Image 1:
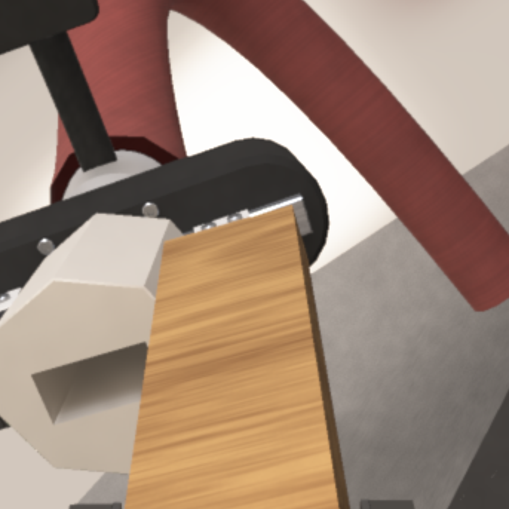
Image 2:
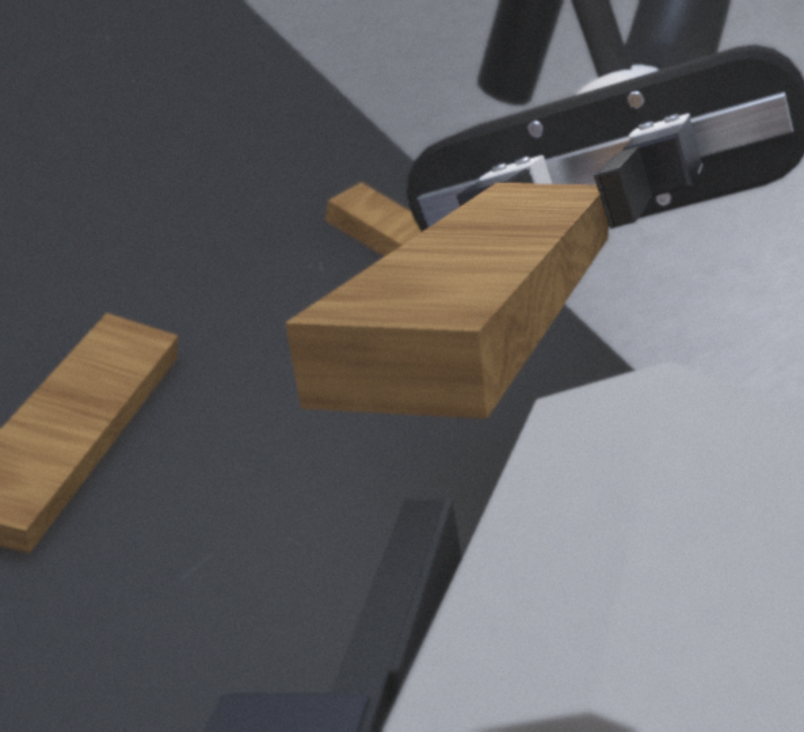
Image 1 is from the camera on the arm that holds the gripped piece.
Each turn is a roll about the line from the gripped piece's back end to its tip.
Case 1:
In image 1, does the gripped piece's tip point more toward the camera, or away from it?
Away
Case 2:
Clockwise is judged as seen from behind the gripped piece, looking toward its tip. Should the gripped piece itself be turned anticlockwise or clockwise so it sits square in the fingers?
Clockwise
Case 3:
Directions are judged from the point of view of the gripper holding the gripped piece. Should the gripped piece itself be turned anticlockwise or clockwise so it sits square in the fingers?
Clockwise
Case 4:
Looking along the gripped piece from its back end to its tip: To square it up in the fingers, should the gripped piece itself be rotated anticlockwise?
No
